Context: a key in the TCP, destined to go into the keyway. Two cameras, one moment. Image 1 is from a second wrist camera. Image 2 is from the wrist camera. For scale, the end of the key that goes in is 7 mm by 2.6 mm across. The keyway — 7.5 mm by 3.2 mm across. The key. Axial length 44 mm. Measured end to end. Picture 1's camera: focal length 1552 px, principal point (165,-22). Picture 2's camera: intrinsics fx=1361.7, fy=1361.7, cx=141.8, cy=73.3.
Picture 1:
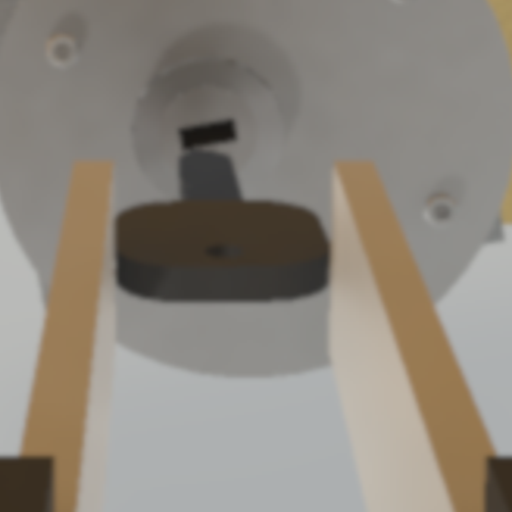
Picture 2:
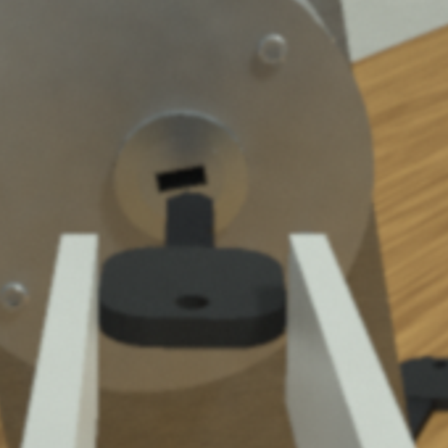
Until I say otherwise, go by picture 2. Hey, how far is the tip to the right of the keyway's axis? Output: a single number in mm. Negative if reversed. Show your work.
Tip at (191,200), keyway at (181,178)
Gap along the axis ≈ 11.0 mm
Pushed straight in, it lands at (190,178)
Its miss has a component of 9.2 px right
Scale that way ≈ 6.75 px/mm
Offset = 9.2 / 6.75 = 1.4 mm
Final answer: 1.4
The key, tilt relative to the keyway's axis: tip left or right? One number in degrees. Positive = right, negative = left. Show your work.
Tip at (191,200)
30 mm back along its center line: (192,282)
If it were straight, that would be at (196,277)
The difference has a component of 4.9 px left
At about 8.41 px/mm, that's 4.9 / 8.41 = 0.6 mm
Its rear end leans asin(0.6 / 30) = 1° that way, so its tip points right
Final answer: 1
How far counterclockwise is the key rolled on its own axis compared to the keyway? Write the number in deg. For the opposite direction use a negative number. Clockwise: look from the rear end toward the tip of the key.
-11
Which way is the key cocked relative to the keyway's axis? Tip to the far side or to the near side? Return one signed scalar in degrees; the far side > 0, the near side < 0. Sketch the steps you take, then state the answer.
If it were straight, the key would be seen about 18° from end-on
It's seen about 19° from end-on
Its rear end leans 19 - 18 = 1° to the far side, so its tip points to the near side
Final answer: -1
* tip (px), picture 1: (200,159)
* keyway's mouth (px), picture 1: (208,134)
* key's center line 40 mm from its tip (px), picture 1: (224,268)
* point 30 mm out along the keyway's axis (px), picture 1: (219,207)
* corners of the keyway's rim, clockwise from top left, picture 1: (177,128), (234,117), (238,140), (181,151)
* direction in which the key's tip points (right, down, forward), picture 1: [-0.03, -0.15, 0.99]
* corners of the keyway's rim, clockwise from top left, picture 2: (154,173), (204,164), (208,184), (158,193)
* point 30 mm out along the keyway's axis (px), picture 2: (184,247)
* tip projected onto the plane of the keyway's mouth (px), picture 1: (197,135)
